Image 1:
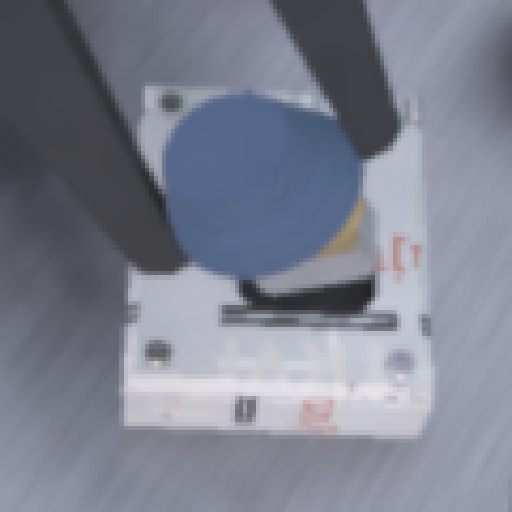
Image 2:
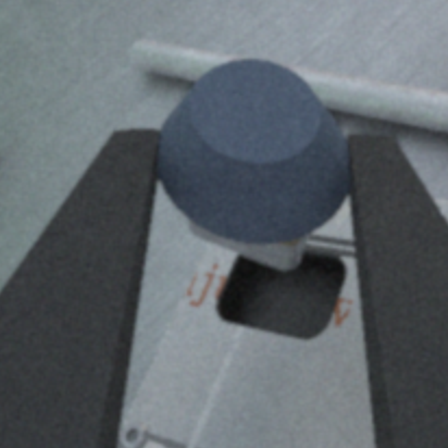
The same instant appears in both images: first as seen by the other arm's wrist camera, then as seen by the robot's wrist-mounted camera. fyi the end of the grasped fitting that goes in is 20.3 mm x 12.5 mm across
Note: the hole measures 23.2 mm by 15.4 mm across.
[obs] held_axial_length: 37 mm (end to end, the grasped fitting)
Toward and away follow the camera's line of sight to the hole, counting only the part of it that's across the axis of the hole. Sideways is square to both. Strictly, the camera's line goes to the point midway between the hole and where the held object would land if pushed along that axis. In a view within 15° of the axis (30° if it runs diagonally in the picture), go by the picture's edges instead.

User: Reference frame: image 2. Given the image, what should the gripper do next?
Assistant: Tilt the grasped fitting's top 15.9° to the left and 22.6° further from the camera, pivoting on its tip. Shift the grasped fitting 3.0 mm to the left and 3.2 mm nearer to the camera. Then push it straight in.
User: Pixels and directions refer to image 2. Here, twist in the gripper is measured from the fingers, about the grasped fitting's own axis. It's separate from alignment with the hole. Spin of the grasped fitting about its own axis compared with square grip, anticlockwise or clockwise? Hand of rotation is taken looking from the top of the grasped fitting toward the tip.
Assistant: Clockwise
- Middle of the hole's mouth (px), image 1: [307, 265]
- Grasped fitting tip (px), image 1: [320, 251]
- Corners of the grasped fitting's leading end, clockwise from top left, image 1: [265, 229], [375, 206], [379, 274], [266, 296]
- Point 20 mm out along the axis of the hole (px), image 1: [318, 210]
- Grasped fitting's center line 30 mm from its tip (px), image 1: [243, 168]
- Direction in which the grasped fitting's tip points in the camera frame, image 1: [0.43, 0.44, 0.79]
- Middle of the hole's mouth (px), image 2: [280, 288]
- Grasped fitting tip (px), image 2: [252, 223]
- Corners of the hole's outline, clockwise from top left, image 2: [244, 241], [350, 259], [321, 341], [211, 316]
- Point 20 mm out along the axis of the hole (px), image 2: [232, 226]
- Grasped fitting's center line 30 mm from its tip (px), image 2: [254, 133]
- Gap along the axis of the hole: 14.0 mm
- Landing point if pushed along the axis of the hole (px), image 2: [284, 266]
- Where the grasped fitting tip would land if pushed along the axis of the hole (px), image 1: [312, 288]
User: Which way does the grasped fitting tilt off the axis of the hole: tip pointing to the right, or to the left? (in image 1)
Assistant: Right
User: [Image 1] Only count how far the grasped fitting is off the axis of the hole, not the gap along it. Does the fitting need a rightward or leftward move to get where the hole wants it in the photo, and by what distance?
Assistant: Leftward, 1.7 mm
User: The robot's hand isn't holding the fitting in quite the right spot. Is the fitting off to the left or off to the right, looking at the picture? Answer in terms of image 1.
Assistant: It's off to the right.
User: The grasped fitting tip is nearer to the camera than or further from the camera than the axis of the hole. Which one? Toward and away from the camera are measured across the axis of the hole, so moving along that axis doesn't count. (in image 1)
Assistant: Nearer
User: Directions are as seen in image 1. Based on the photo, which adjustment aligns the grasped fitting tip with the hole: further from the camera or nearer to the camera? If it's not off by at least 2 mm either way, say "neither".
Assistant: Further
